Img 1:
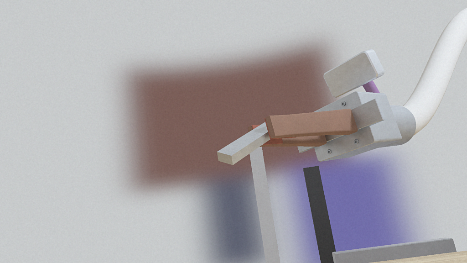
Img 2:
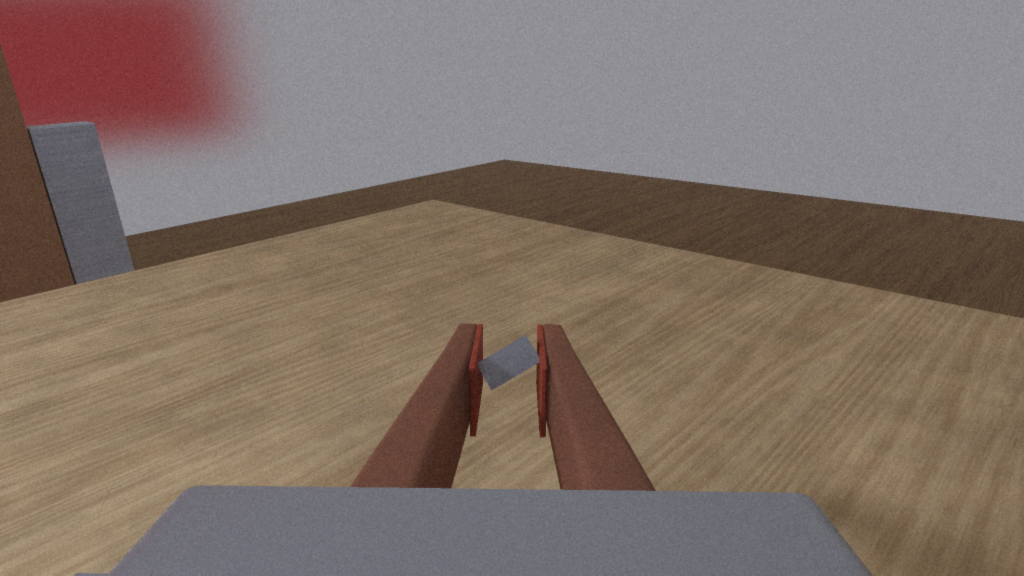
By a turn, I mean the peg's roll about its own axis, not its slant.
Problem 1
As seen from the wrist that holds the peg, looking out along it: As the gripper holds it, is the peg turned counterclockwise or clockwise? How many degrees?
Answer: 31.1° counterclockwise

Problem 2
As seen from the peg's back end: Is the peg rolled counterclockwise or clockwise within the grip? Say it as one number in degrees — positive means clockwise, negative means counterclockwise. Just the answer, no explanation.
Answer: -31.1
